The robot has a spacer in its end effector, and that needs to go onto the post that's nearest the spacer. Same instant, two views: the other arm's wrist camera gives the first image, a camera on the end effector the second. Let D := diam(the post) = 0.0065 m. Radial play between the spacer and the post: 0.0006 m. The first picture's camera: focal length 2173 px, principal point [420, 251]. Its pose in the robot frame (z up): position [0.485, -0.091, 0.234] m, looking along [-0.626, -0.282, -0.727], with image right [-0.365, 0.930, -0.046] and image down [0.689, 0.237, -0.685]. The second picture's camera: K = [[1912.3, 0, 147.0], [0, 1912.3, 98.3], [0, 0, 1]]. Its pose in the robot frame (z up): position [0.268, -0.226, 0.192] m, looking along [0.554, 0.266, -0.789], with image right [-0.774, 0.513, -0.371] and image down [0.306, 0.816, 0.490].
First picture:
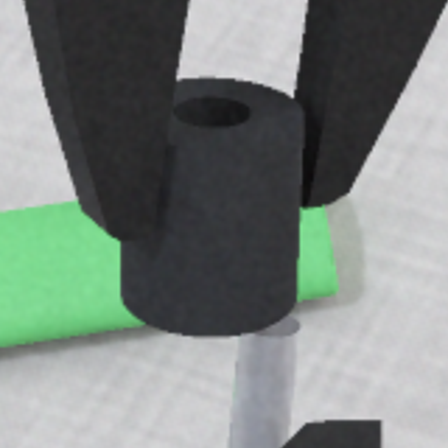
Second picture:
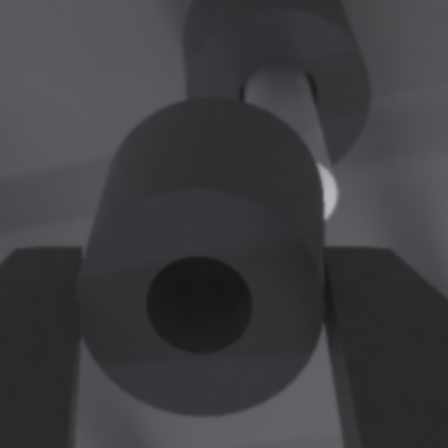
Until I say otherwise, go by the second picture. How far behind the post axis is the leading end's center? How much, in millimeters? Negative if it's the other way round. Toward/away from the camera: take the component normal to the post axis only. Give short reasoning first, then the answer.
The second picture: leading end at [214, 199], post at [298, 194]
The first picture: leading end at [209, 296], post at [270, 323]
Let g be the gap along the axis, d the offset away from the second picture's camera, and s the offset to the right in the second picture
s ≈ -7.1 mm
In the second picture it looks -1.0 mm out along the axis: 0.36 g + 0.93 d + 0.06 s = -1.0
In the first picture it looks 2.2 mm out along the axis: 0.91 g - 0.29 d + 0.31 s = 2.2
Solving: g = 4.1 mm, d = -2.2 mm
So: -2.2
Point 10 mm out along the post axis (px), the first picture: [279, 237]
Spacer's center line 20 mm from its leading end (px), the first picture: [212, 119]
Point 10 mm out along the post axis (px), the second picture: [308, 239]
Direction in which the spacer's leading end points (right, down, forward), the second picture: [0.09, -0.32, 0.94]
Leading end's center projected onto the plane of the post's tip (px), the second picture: [212, 182]
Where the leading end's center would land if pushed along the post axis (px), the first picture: [206, 332]
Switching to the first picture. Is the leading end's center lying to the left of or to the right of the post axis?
Left
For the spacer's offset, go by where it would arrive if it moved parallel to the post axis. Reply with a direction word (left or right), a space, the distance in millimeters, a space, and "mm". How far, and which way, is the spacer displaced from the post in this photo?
left 6.6 mm
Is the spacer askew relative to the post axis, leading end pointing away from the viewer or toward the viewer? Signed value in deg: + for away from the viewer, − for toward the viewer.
4
